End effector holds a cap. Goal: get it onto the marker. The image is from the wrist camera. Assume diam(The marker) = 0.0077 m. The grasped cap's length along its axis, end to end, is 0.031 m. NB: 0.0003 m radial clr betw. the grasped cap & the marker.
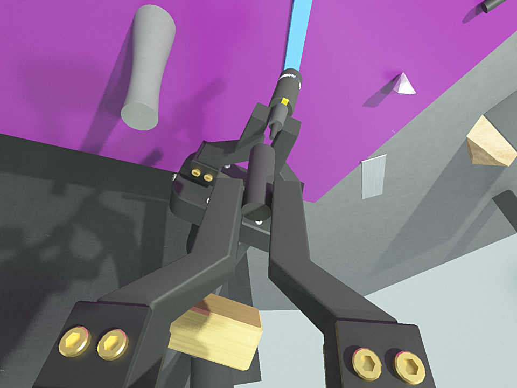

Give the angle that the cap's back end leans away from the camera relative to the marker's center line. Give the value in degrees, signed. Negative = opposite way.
-3
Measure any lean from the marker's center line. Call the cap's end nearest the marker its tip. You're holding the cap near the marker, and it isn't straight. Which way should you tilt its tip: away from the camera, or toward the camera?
toward
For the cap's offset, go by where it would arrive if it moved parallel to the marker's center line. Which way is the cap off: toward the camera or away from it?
Toward the camera, 6 mm.
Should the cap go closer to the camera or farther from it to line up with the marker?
Farther
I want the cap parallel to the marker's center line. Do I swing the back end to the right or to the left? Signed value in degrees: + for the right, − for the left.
-8
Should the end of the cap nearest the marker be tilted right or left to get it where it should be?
right
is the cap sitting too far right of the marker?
no
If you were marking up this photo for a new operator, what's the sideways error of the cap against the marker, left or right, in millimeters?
Left, 2 mm
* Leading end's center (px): [262, 153]
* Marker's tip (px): [271, 138]
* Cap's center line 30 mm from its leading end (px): [256, 210]
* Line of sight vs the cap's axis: 40°
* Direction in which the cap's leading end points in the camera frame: [0.07, -0.73, 0.67]
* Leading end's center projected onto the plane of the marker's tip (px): [271, 127]
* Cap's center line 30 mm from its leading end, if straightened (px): [243, 209]
